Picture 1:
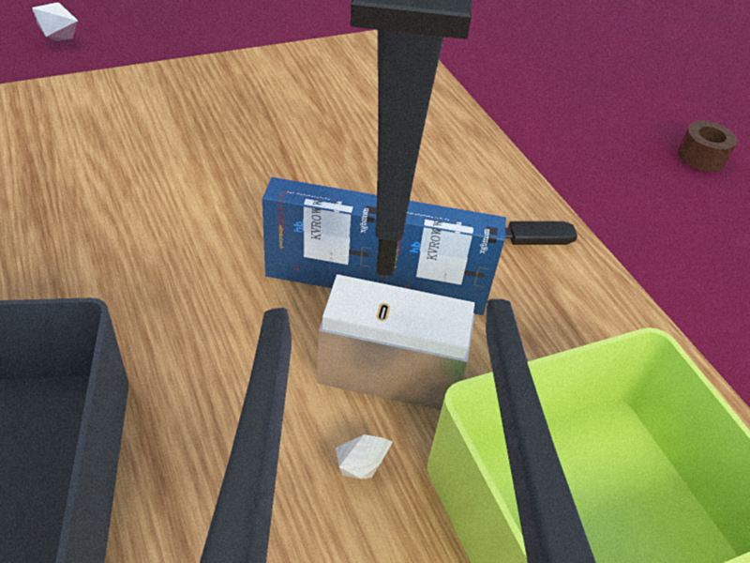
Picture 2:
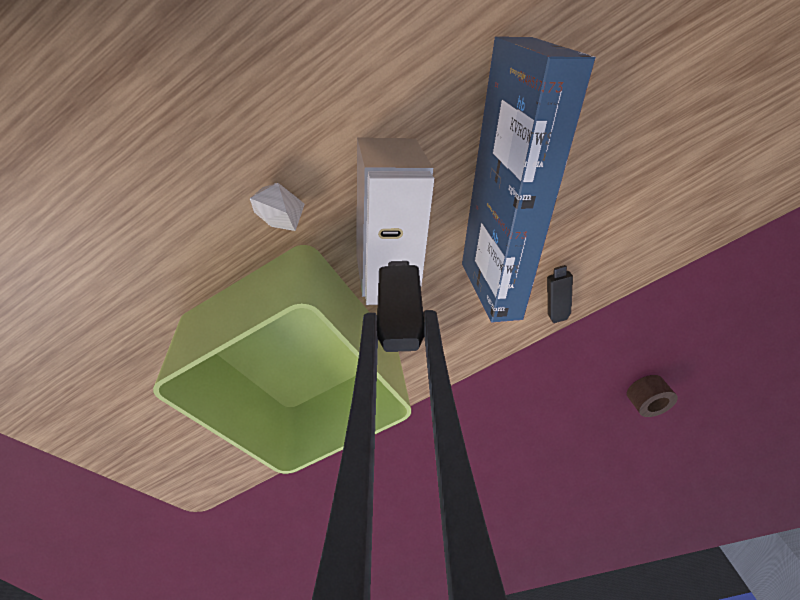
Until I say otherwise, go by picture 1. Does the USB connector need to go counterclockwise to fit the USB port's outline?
No
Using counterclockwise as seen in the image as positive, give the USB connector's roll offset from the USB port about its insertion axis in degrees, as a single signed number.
6
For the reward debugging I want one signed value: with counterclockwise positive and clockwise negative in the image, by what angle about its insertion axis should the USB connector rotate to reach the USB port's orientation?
-6°
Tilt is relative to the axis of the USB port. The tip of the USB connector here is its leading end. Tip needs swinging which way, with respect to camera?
Toward the camera.
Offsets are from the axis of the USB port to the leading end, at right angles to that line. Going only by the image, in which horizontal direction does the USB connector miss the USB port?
Leftward
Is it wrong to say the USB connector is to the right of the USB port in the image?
Yes
